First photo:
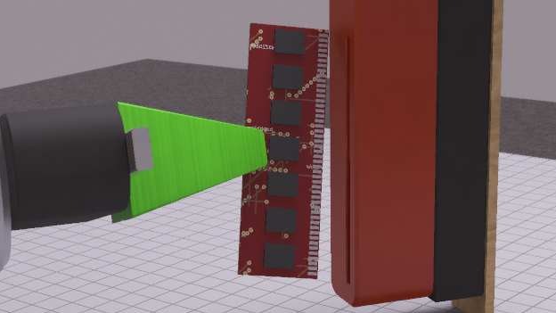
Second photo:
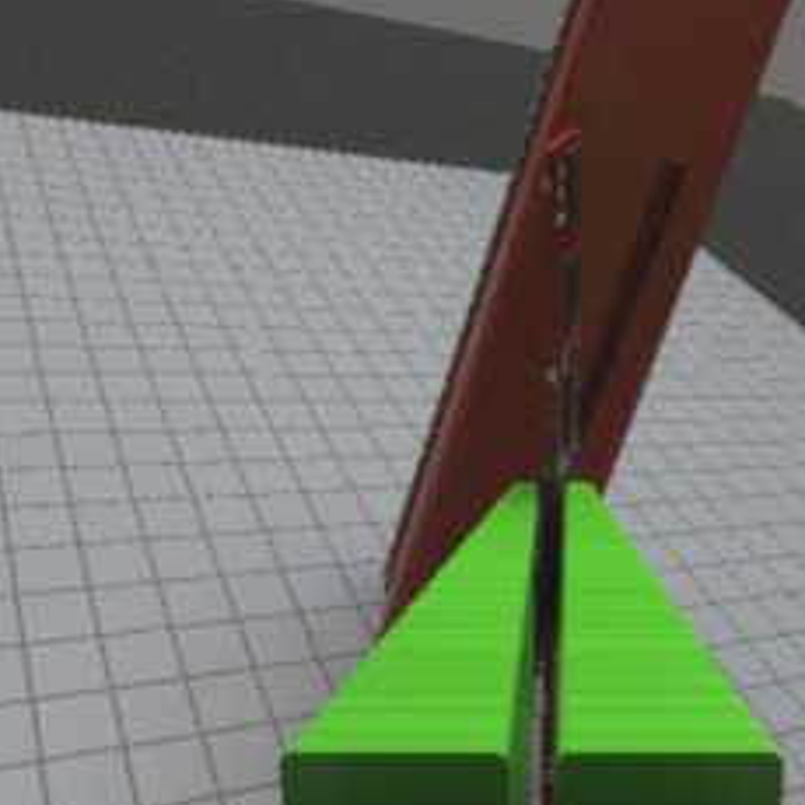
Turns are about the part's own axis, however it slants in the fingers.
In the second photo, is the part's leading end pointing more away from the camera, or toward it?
Away
